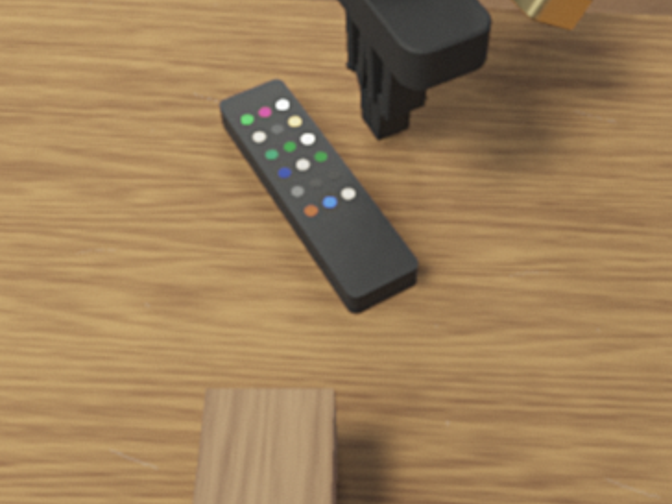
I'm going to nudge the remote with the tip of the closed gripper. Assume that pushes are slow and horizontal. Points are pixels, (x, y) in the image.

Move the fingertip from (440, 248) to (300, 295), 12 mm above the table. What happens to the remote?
It slides, and turns clockwise by about 40° (seen from above).
